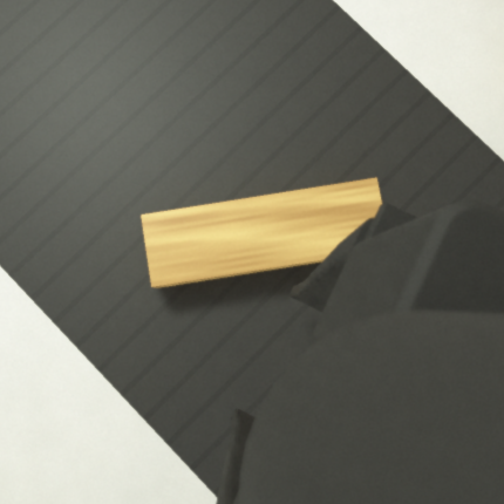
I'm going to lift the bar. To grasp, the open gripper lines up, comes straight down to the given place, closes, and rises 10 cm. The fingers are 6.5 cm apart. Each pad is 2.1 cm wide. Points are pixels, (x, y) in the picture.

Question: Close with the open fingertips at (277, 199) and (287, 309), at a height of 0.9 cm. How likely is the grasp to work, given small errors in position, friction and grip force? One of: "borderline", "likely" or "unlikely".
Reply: borderline
